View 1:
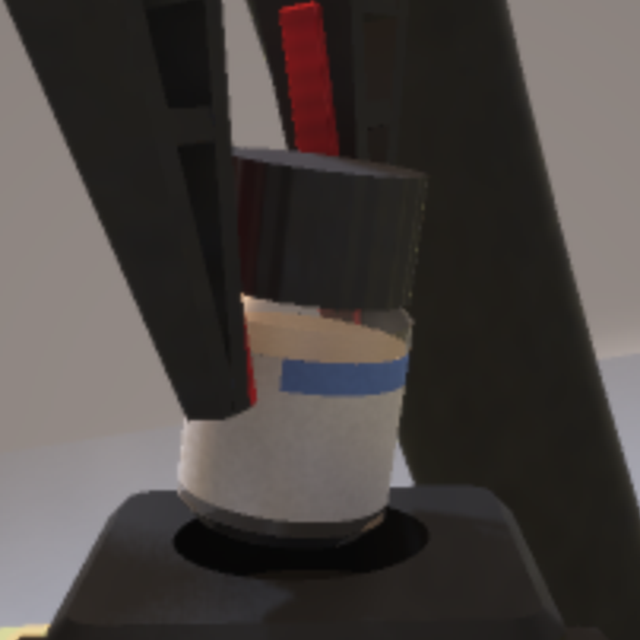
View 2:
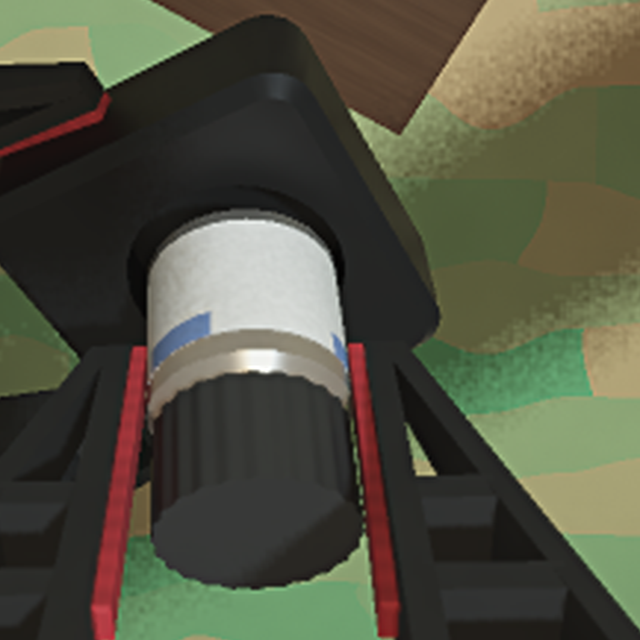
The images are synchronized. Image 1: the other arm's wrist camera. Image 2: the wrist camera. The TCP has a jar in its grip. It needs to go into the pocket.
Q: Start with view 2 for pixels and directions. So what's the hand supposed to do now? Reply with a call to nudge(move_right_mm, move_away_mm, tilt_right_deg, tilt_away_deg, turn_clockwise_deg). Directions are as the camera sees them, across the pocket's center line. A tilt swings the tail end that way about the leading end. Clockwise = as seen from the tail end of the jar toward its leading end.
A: nudge(-0.6, 2.8, -2, -8, 0)
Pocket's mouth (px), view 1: (301, 534)
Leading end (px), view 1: (280, 516)
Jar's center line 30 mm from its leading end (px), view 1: (314, 223)
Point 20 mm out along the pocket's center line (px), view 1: (296, 340)
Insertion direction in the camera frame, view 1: [0.02, 0.96, 0.27]
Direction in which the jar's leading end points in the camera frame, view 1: [-0.12, 0.95, 0.30]
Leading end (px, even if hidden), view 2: (240, 263)
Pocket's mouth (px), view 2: (235, 274)
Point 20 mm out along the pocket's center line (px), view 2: (238, 393)
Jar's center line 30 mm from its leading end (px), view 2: (254, 484)
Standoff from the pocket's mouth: 1.4 mm
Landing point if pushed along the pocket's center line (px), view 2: (240, 256)
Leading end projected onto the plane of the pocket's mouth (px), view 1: (280, 529)

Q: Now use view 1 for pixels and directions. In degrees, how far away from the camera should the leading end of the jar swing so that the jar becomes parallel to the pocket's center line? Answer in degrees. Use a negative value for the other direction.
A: -3
